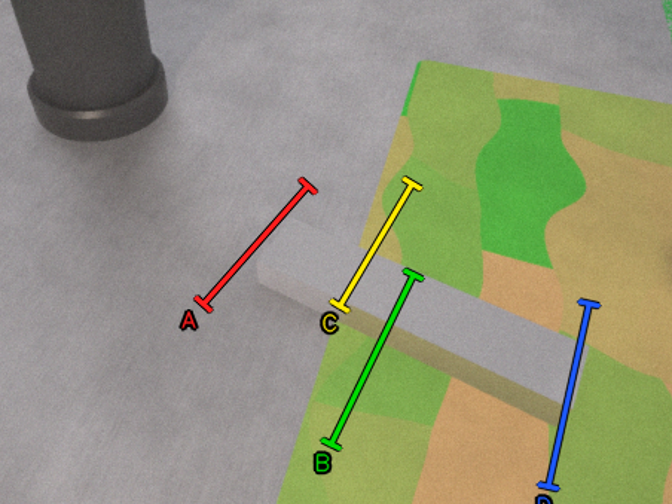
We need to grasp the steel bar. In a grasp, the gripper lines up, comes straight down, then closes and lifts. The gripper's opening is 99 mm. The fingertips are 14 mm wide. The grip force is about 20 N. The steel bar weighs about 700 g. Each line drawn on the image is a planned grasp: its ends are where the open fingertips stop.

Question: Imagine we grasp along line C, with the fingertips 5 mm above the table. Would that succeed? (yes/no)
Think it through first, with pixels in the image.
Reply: Open fingertips: [339, 306] and [412, 183]
Way in: a finger hits the steel bar at [355, 297].
Answer: no
